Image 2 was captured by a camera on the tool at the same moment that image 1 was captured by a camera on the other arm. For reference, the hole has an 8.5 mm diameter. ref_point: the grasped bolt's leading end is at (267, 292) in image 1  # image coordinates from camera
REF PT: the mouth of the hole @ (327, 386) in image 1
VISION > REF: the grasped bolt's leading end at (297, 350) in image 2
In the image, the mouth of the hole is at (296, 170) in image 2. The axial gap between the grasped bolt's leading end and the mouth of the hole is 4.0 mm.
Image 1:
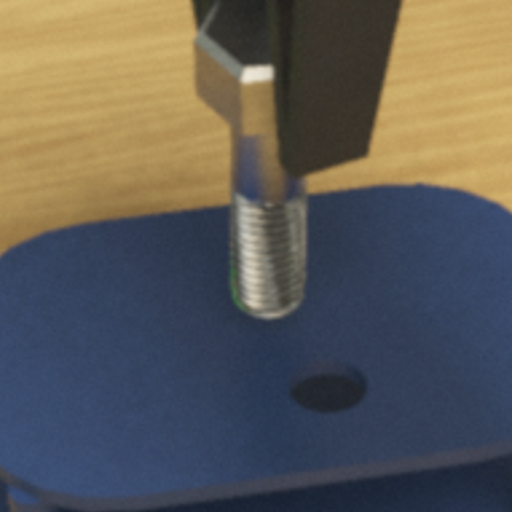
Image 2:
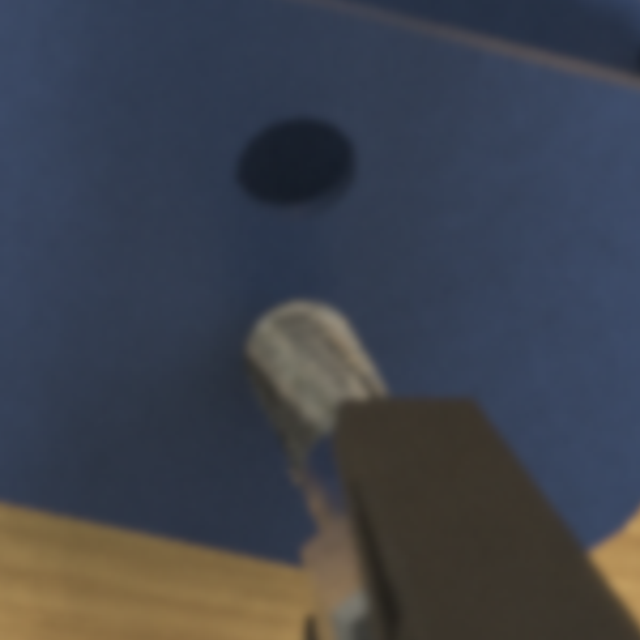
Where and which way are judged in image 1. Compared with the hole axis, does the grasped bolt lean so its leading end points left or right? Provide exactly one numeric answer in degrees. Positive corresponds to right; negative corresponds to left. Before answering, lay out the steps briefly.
Leading end at (267, 292)
30 mm back along its center line: (269, 86)
If it were straight, that would be at (260, 53)
The difference has a component of 8.7 px right
At about 10.3 px/mm, that's 8.7 / 10.3 = 0.8 mm
Its tail end leans asin(0.8 / 30) = 2° that way, so its leading end points left
Answer: -2
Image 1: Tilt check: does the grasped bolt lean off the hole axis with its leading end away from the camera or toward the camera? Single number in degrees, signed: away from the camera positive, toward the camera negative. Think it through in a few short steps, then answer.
If it were straight, the grasped bolt would be seen about 51° from end-on
It's seen about 41° from end-on
Its tail end leans 51 - 41 = 10° toward the camera, so its leading end points away from the camera
Answer: 10
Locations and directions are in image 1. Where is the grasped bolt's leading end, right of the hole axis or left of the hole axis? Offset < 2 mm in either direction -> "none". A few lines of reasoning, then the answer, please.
Leading end at (267, 292), hole at (327, 386)
Gap along the axis ≈ 4.0 mm
Pushed straight in, it lands at (268, 321)
Its miss has a component of 57.9 px left
Scale that way ≈ 9.22 px/mm
Offset = 57.9 / 9.22 = 6.3 mm
Answer: Left
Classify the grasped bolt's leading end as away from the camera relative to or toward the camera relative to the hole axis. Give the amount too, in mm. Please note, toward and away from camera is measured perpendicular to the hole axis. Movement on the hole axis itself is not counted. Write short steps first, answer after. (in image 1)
Image 1: leading end at (267, 292), hole at (327, 386)
Image 2: leading end at (297, 350), hole at (296, 170)
Let g be the gap along the axis, d the offset away from image 1's camera, and s the offset to the right in image 1
s ≈ -6.3 mm
In image 1 it looks 10.2 mm out along the axis: 0.75 g + 0.66 d + 0.01 s = 10.2
In image 2 it looks -3.6 mm across the axis (right is positive): -0.73 d - 0.69 s = -3.6
Solving: g = 4.1 mm, d = 10.9 mm
Answer: Away, 10.9 mm
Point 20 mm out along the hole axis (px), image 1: (327, 234)
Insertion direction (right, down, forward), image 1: [0.04, 0.72, 0.70]
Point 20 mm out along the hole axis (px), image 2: (348, 337)
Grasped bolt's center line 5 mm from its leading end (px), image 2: (314, 382)
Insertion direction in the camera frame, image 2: [0.00, -0.55, 0.83]
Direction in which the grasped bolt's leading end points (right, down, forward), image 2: [-0.05, -0.40, 0.91]
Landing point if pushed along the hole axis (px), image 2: (288, 317)
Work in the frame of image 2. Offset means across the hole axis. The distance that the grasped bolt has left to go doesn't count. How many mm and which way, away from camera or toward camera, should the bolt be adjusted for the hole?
12.2 mm toward the camera.
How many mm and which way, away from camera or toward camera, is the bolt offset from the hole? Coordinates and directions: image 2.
12.2 mm away from the camera.
